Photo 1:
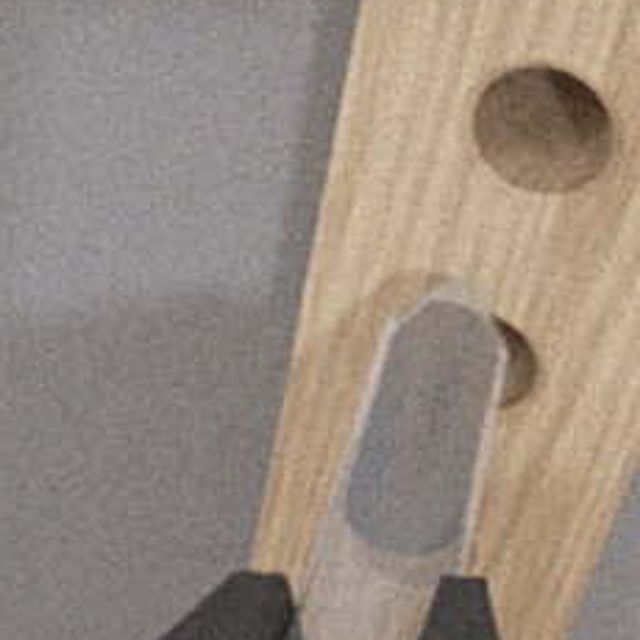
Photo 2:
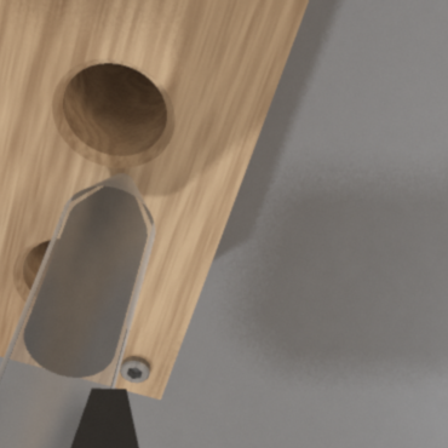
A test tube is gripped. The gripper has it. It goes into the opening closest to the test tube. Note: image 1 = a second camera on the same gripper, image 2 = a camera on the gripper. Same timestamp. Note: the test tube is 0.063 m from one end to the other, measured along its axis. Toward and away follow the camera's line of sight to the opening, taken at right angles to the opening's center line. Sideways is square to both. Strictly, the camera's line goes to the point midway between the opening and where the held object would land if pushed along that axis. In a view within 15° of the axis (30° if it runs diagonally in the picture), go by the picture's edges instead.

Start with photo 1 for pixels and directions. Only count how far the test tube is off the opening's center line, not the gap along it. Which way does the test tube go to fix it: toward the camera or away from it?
Away from the camera, 9.8 mm.

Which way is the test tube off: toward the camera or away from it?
Toward the camera, 9.8 mm.

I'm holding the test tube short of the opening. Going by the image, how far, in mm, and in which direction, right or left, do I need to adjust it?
3.5 mm, right

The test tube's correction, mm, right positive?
3.5 mm
